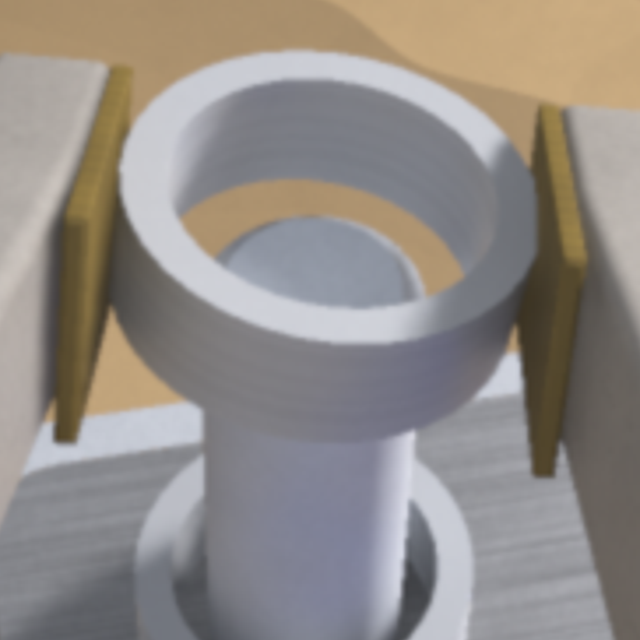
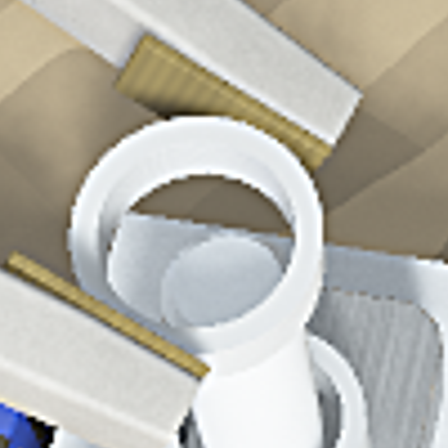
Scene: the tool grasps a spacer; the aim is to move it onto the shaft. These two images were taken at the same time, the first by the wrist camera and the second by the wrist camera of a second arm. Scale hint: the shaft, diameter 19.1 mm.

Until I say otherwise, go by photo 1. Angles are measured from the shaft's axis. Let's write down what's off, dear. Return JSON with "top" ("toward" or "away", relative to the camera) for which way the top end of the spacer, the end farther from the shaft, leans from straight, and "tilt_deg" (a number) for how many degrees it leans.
{"top": "away", "tilt_deg": 6.5}
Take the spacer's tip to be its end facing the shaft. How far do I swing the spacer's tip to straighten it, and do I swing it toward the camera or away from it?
6.5°, away from the camera
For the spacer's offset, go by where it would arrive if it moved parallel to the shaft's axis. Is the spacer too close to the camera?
Yes.
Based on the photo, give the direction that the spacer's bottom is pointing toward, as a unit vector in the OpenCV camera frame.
[-0.22, 0.75, 0.63]
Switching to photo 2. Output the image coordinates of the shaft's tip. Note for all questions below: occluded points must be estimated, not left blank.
(227, 284)
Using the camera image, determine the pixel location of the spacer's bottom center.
(202, 262)
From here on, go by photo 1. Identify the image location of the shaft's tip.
(313, 287)
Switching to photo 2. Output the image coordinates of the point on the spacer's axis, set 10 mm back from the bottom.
(196, 236)
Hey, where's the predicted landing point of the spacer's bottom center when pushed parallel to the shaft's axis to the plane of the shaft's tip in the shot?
(205, 276)
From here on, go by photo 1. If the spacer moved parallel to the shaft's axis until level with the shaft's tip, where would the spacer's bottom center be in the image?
(313, 318)
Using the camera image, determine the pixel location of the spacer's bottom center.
(313, 289)
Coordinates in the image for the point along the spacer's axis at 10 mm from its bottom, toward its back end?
(332, 200)
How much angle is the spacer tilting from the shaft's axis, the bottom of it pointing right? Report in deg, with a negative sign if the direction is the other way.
-7.1
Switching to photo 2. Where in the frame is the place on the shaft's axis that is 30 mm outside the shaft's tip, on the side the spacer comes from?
(200, 168)
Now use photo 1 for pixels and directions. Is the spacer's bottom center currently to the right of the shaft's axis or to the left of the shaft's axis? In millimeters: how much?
Right, 0.1 mm
